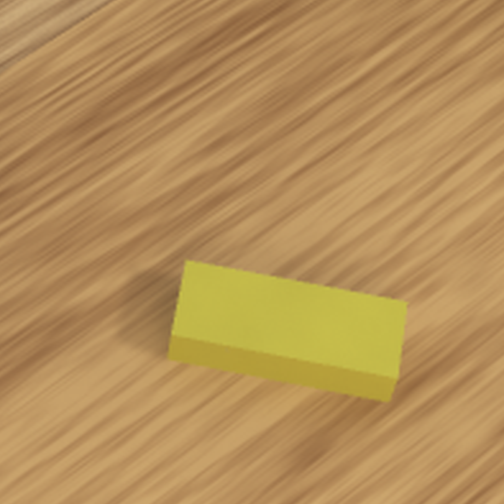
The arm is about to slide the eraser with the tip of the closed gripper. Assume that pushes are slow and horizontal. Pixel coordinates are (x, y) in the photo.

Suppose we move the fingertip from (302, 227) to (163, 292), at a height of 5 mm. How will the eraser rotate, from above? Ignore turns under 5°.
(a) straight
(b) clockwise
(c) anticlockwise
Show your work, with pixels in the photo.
In the photo, it goes mostly left.
The center of mass is at (286, 330).
The push's line passes above the center of mass.
Pushing left, above the center of mass, turns it counterclockwise.
Answer: c
